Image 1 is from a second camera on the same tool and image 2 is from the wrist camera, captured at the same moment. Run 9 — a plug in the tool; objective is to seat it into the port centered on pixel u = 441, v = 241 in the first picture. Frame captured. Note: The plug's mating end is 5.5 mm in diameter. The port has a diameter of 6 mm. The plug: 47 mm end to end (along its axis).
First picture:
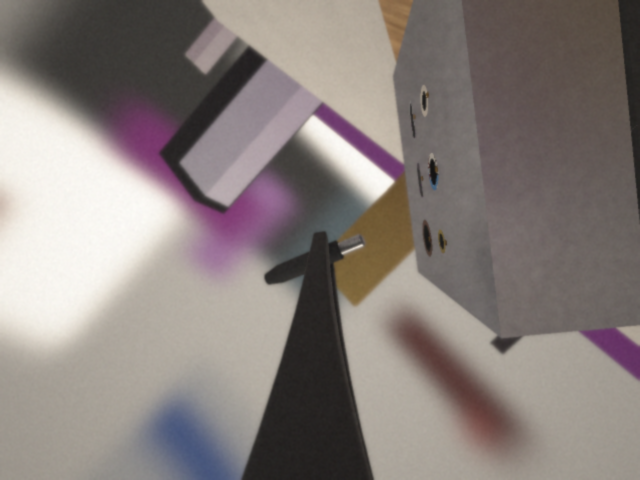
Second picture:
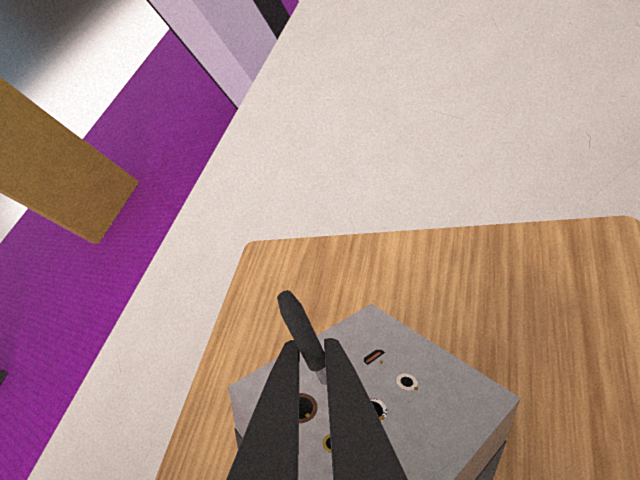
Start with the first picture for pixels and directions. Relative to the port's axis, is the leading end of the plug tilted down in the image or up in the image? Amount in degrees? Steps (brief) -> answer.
Leading end at [363, 239]
30 mm back along its center line: [300, 265]
If it were straight, that would be at [291, 249]
The difference has a component of 17.7 px down in the image
At about 2.36 px/mm, that's 17.7 / 2.36 = 7.5 mm
Its rear end leans asin(7.5 / 30) = 14° that way, so its leading end points up in the image
=> Up, 14 deg

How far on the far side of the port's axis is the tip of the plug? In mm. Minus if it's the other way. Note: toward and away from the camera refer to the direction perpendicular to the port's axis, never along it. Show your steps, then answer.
The first picture: leading end at [363, 239], port at [441, 241]
The second picture: leading end at [326, 380], port at [332, 443]
Let g be the gap along the axis, d the offset away from the first picture's camera, and s the offset downward in the first picture
s ≈ -4.7 mm
In the first picture it looks 29.1 mm out along the axis: 0.97 g + 0.25 d = 29.1
In the second picture it looks -2.8 mm across the axis (right is positive): -0.73 d - 0.68 s = -2.8
Solving: g = 27.9 mm, d = 8.2 mm
=> 8.2

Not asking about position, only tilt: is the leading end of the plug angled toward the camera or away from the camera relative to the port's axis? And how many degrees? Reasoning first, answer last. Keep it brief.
If it were straight, the plug would be seen about 89° from end-on
It's seen about 101° from end-on
Its rear end leans 101 - 89 = 12° away from the camera, so its leading end points toward the camera
=> Toward, 12 deg

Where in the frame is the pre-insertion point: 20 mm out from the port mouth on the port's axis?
[386, 248]

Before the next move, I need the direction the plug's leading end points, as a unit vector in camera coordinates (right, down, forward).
[0.87, -0.38, -0.31]

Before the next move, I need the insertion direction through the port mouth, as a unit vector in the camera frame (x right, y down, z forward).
[0.98, -0.13, -0.11]

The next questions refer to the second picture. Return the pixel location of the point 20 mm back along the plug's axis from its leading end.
[310, 347]

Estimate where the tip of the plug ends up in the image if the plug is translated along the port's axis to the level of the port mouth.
[326, 424]

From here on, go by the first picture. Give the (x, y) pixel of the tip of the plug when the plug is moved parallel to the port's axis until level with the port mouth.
[434, 229]

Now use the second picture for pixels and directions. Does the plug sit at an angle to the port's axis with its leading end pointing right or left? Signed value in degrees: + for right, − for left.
19

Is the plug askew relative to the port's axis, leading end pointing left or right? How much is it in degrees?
Right, 19 deg
